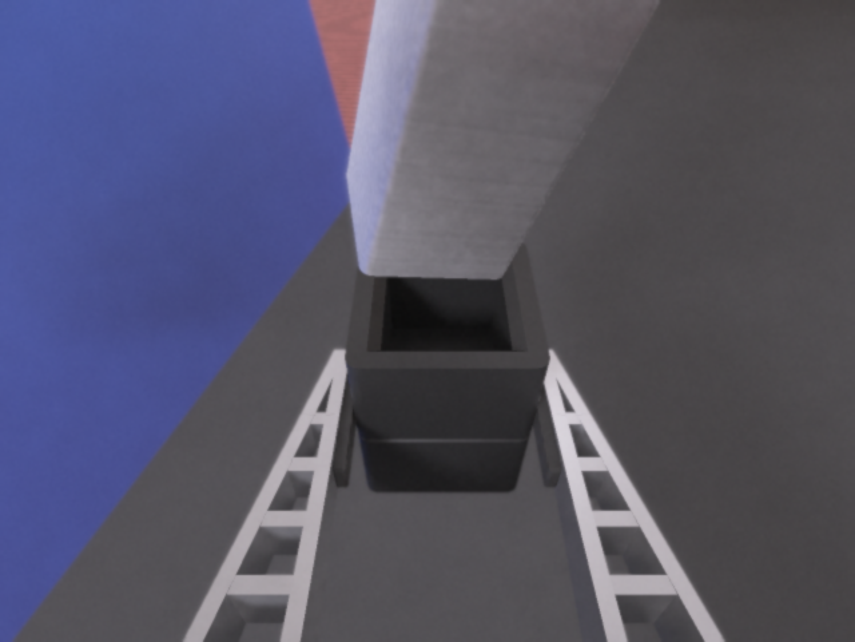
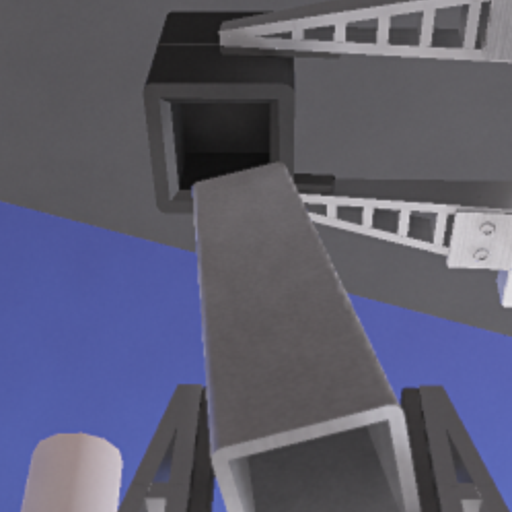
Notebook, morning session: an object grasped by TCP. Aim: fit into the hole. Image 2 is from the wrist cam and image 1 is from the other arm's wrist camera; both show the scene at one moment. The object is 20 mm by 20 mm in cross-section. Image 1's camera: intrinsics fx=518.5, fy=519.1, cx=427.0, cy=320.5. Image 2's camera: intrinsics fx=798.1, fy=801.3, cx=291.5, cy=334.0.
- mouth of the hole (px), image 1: (445, 296)
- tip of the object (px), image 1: (423, 222)
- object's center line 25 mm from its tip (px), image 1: (483, 47)
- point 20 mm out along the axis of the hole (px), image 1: (448, 199)
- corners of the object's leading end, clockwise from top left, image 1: (345, 169), (472, 180), (505, 279), (360, 275)
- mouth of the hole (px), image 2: (222, 152)
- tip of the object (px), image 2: (249, 217)
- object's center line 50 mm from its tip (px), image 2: (275, 319)
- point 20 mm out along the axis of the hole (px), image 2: (216, 200)
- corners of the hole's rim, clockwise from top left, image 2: (169, 107), (269, 107), (270, 194), (177, 194)
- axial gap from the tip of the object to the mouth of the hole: 21 mm
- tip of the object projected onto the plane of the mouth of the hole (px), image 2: (252, 167)
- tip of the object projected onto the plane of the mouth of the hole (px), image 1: (423, 323)

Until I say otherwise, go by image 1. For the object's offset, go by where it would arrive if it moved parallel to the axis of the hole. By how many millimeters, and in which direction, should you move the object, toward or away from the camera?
7 mm away from the camera

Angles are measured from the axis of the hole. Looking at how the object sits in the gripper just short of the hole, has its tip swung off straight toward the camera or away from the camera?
Its tip has swung 7° away from the camera.

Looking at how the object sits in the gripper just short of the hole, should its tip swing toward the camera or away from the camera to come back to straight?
Its tip should swing 7° toward the camera.

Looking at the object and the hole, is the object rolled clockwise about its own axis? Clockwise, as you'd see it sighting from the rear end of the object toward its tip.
no

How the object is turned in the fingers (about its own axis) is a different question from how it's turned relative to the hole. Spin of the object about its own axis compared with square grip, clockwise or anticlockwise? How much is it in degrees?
anticlockwise, 13°

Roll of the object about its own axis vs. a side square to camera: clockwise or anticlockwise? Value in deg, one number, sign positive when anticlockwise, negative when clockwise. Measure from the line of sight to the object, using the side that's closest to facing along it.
23
